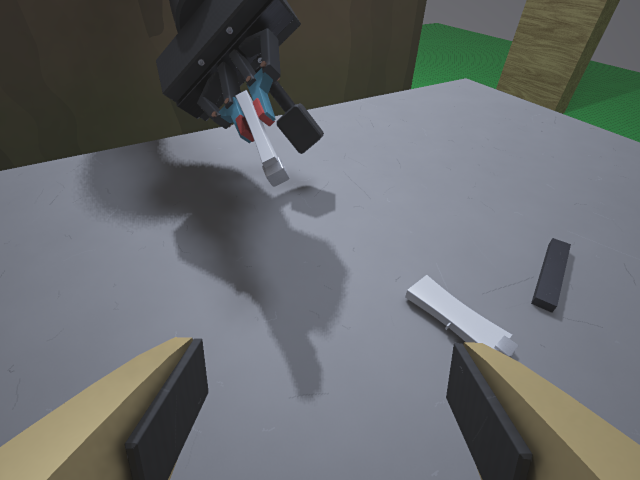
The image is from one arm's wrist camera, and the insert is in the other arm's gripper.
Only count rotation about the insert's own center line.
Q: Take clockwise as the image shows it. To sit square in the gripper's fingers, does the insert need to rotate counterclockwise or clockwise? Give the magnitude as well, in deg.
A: counterclockwise, 20 deg
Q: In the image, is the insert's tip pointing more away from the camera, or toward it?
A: toward
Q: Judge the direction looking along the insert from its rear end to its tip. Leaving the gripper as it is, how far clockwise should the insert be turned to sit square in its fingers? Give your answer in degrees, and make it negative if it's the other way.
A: +20
